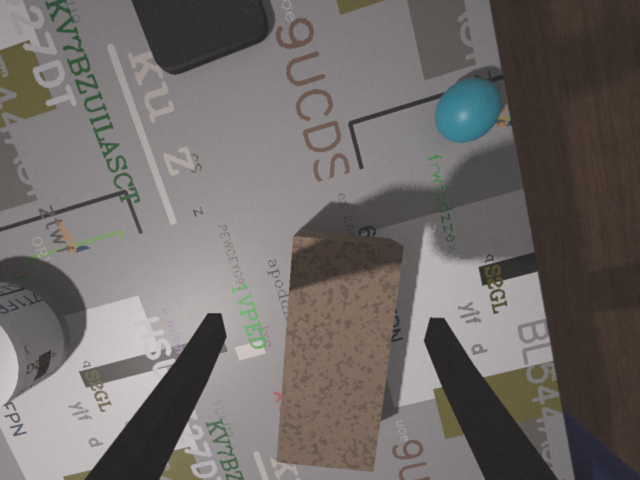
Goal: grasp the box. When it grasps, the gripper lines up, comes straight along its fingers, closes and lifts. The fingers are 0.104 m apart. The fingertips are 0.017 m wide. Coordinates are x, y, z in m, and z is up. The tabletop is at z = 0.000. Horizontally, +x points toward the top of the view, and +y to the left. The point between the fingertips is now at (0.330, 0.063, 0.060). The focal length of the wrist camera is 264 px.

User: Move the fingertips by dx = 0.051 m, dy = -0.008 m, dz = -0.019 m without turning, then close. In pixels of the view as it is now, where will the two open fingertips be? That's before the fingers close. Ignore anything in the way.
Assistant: (247, 223) and (434, 225)

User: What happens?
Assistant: The fingers miss it, and close on air.
